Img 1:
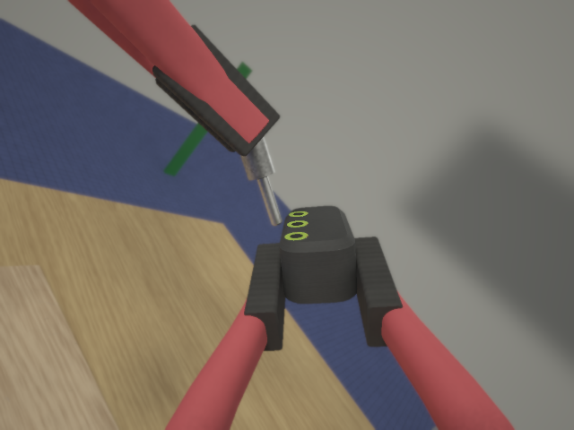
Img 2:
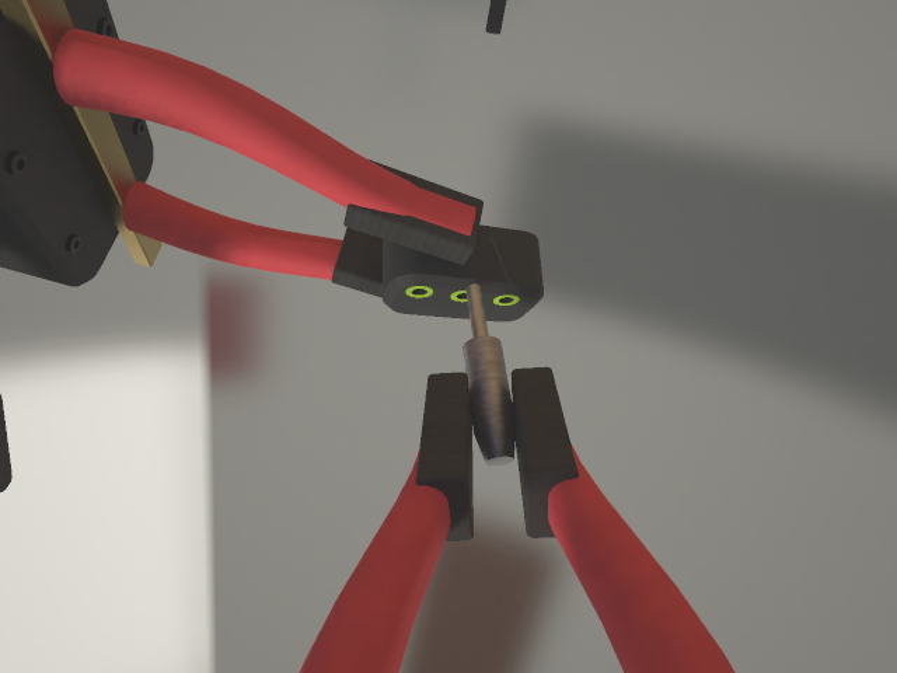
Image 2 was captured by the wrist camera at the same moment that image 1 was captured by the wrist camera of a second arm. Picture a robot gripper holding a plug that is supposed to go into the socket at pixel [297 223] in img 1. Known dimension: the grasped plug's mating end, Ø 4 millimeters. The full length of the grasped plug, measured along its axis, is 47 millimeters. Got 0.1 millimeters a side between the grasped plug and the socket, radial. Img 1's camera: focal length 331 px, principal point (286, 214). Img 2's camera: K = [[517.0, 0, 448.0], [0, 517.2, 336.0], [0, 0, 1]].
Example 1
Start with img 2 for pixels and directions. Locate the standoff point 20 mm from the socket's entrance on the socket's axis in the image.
(467, 365)
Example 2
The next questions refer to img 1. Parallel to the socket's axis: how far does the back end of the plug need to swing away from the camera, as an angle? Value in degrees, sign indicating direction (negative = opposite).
-1.3
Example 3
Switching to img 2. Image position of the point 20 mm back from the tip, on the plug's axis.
(483, 353)
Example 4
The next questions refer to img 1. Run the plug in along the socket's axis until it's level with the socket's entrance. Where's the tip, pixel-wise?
(277, 225)
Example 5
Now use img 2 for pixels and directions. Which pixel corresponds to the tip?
(472, 286)
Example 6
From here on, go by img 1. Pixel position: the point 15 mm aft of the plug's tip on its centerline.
(264, 184)
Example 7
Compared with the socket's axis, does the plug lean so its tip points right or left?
right
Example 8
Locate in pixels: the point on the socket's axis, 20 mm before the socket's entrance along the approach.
(292, 167)
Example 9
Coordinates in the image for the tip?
(277, 224)
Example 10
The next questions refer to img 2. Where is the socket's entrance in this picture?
(464, 296)
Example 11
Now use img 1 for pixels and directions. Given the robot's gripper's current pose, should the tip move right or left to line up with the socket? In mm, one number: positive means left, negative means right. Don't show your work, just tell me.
-7.1
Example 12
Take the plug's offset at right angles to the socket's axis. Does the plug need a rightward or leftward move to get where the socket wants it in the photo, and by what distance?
Rightward, 7.1 mm
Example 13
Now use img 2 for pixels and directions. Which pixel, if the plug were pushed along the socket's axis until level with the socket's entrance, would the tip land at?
(472, 285)
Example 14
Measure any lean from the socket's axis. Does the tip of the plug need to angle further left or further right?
Further right
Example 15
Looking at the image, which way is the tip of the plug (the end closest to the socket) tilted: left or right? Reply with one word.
left
